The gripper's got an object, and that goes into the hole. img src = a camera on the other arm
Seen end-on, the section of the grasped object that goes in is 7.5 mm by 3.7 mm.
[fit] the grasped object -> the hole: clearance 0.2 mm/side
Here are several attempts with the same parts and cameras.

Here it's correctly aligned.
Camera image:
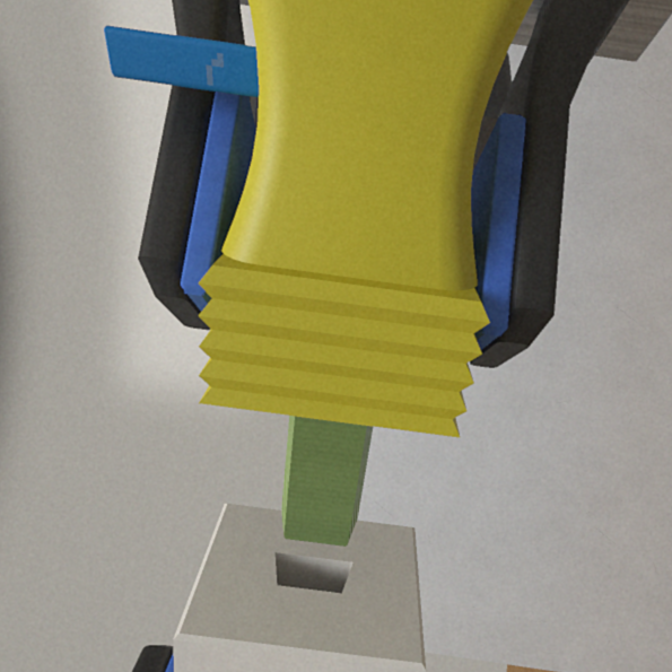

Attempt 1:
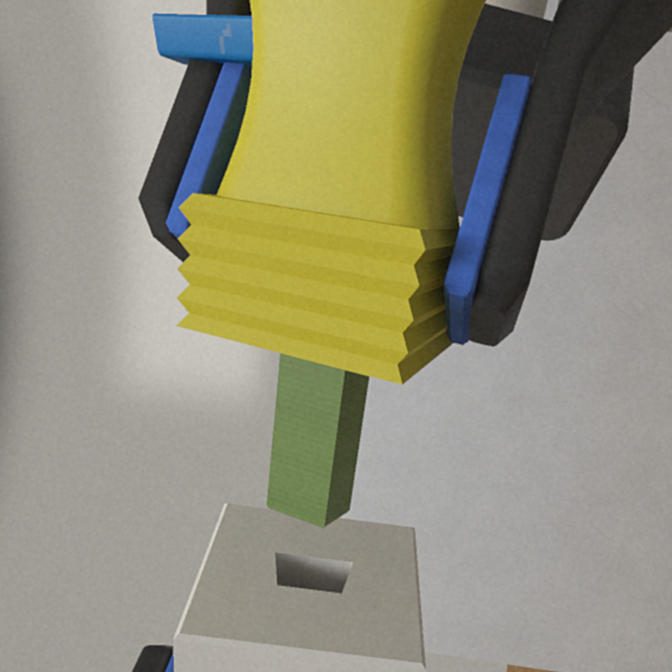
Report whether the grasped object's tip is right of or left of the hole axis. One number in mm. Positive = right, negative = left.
-1.4
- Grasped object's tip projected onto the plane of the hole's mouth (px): (297,574)
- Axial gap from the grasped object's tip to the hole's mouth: 8.4 mm

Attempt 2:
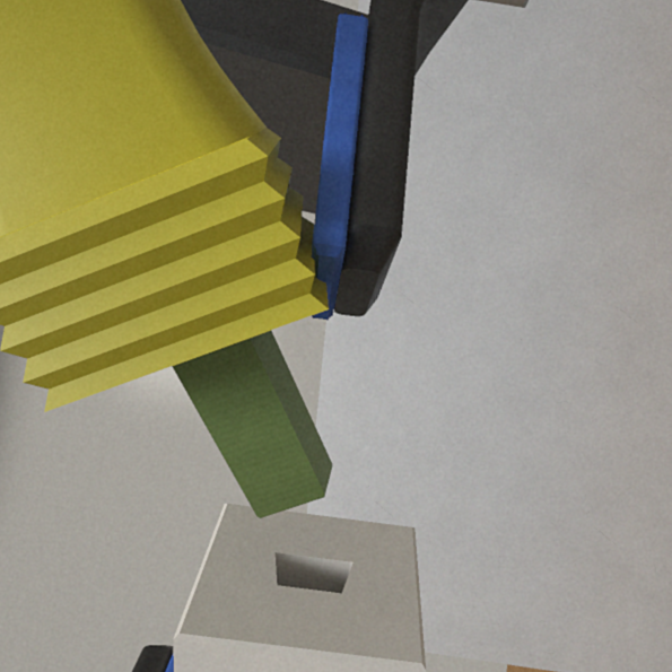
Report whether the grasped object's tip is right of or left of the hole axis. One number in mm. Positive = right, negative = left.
-2.5
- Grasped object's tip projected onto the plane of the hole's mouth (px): (282,598)
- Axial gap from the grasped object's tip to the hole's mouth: 12.4 mm

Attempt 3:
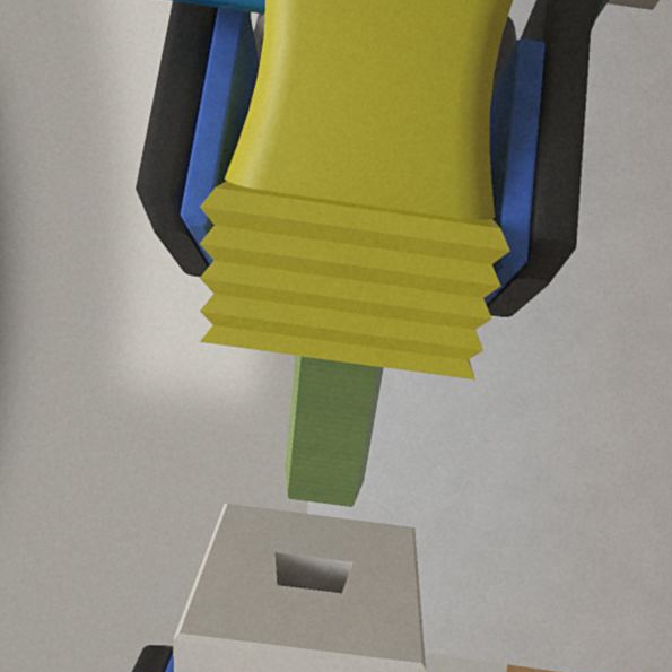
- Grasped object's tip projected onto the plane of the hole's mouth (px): (311,572)
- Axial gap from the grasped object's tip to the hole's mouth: 10.3 mm

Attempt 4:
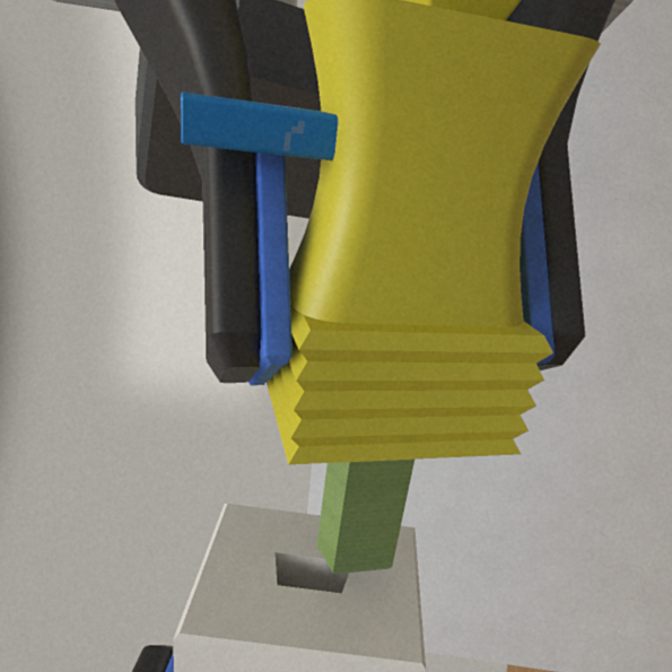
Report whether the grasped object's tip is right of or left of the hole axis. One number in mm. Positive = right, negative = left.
4.2
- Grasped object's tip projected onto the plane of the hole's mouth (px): (354,577)
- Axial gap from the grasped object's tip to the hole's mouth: 2.6 mm

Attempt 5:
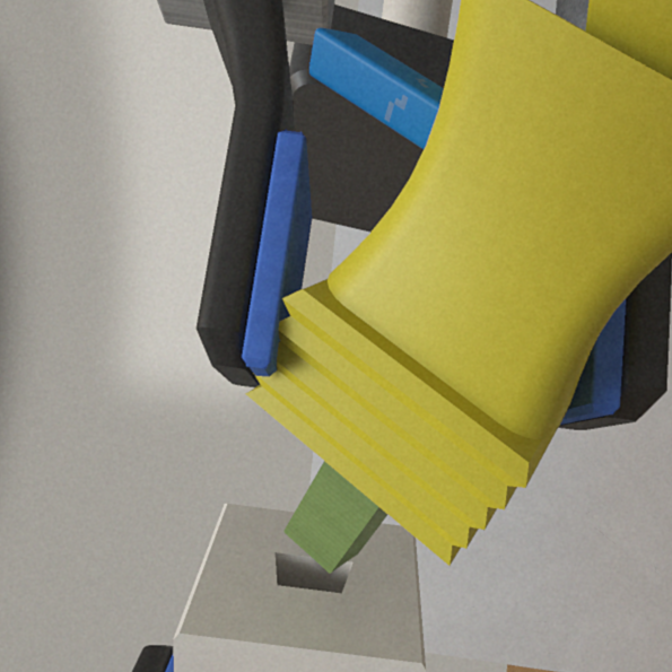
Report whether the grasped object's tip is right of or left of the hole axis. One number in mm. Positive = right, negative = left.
0.1
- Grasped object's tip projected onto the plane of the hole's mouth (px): (313,572)
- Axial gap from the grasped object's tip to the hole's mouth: 4.1 mm
